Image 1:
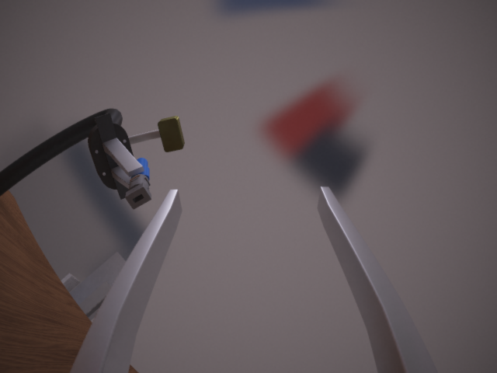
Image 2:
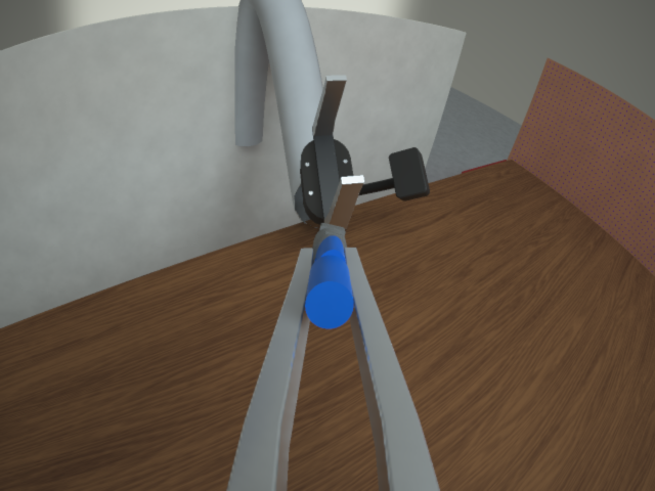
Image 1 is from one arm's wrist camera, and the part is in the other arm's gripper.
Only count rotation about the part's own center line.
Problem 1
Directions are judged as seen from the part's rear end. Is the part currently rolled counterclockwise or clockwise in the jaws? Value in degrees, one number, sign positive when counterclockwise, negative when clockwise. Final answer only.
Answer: -14

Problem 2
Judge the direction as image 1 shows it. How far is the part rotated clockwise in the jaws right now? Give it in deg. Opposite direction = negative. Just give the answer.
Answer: -14

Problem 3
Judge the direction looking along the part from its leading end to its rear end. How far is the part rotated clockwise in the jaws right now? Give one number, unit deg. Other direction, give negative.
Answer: -14

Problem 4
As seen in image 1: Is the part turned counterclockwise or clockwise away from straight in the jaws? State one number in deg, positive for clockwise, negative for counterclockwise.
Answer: -14
